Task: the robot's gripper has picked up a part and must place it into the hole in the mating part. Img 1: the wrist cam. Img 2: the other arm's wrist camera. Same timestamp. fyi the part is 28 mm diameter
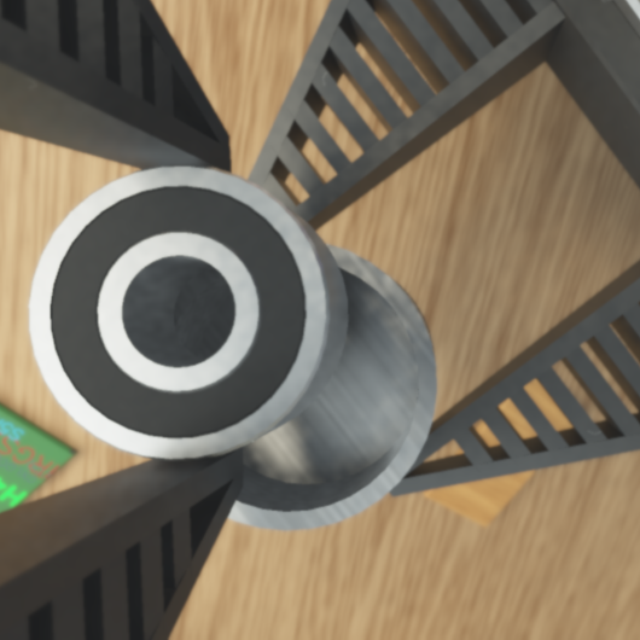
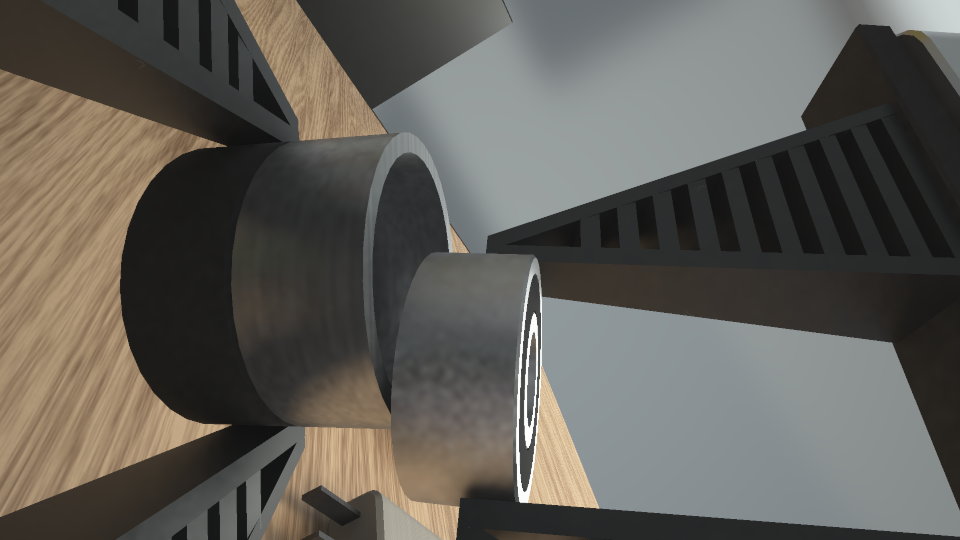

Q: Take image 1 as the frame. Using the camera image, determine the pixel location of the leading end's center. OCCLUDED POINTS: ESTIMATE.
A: [222, 315]
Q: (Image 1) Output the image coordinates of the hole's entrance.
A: [290, 385]
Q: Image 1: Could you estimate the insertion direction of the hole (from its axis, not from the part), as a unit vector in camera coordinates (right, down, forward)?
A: [-0.06, -0.01, 1.00]
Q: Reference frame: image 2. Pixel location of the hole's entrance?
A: [420, 280]
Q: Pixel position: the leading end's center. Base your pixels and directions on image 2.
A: [433, 372]
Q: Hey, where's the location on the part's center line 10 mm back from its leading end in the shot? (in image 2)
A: [518, 378]
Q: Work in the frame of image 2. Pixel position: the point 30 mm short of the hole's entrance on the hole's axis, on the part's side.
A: [694, 273]
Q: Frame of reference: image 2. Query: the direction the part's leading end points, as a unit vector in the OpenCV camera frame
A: [-0.98, -0.03, 0.19]
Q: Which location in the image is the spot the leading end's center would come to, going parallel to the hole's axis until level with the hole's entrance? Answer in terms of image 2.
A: [425, 372]
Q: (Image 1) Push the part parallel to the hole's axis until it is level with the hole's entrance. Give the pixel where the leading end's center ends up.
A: [224, 315]
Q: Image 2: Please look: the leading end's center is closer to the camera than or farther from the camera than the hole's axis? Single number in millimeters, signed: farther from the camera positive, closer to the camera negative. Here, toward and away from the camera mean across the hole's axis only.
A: 1.9
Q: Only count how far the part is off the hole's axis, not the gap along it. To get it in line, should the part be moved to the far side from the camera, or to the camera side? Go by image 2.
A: To the camera side, 1.9 mm.
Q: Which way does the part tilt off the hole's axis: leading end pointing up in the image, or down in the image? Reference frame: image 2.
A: Up
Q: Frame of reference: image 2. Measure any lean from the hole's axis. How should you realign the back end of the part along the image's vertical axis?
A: Tilt it up
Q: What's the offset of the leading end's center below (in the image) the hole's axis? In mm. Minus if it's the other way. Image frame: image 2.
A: 10.6
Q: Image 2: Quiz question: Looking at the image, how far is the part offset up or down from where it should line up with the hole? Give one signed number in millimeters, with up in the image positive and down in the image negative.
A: -10.6 mm
